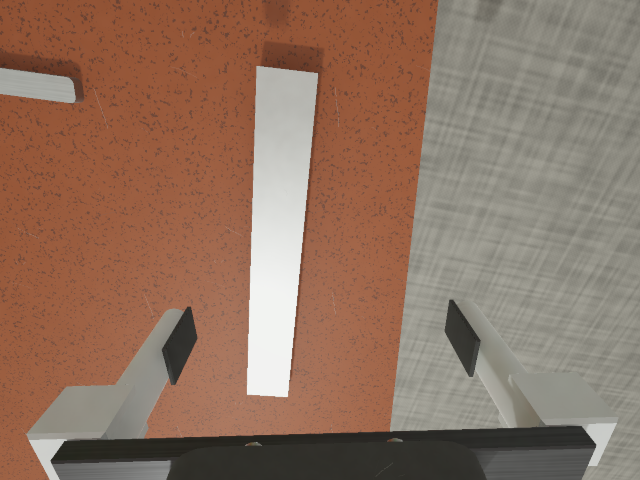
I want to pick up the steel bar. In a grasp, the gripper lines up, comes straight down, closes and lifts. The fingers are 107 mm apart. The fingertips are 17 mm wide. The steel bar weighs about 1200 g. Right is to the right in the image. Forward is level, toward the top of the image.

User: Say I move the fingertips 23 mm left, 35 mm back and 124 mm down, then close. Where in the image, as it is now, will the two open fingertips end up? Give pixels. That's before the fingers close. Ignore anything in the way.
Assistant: (222, 261) and (356, 258)

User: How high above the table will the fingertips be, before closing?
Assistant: 4 mm

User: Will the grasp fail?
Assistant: No
